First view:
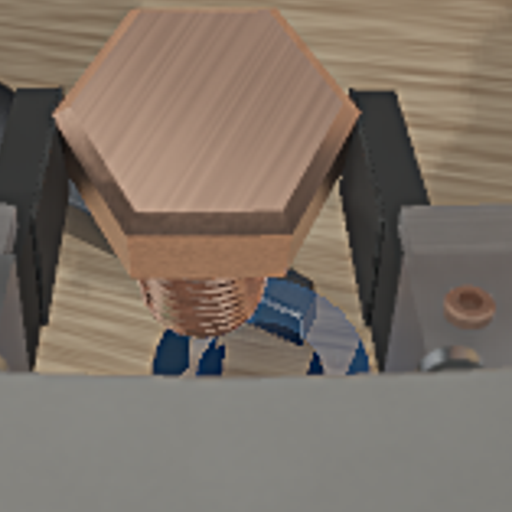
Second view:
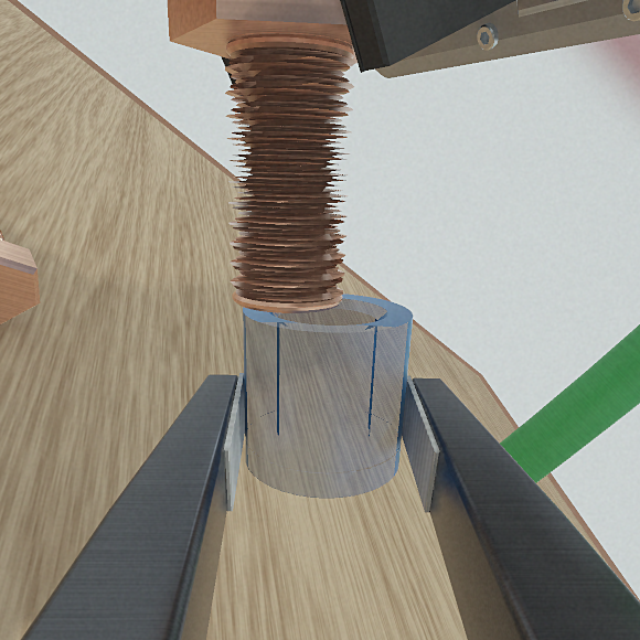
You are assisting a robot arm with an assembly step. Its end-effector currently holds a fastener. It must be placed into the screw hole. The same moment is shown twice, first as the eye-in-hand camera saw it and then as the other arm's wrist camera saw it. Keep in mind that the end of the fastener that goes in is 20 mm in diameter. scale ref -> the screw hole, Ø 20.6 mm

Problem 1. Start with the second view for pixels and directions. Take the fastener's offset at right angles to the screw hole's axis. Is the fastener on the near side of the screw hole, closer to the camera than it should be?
Yes
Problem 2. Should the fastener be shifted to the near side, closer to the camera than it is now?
No
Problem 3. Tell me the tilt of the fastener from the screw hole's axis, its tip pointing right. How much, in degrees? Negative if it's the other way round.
0
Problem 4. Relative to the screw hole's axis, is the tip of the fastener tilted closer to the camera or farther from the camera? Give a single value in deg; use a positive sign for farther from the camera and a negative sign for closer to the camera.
0
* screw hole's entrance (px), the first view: (261, 378)
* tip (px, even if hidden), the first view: (202, 282)
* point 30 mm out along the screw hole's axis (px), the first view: (275, 309)
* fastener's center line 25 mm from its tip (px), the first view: (204, 212)
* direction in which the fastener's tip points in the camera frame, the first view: [0.00, 0.61, 0.79]
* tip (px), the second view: (287, 301)
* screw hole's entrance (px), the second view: (327, 310)
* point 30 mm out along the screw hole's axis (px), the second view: (333, 150)
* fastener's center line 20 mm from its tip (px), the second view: (289, 179)
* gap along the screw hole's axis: 5.0 mm
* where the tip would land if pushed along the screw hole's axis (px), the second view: (287, 328)
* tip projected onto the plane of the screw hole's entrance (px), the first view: (201, 294)
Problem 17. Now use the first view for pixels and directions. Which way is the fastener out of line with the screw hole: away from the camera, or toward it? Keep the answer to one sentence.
It is out of line away from the camera.
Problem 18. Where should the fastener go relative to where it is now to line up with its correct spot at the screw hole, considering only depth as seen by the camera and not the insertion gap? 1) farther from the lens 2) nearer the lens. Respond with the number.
2
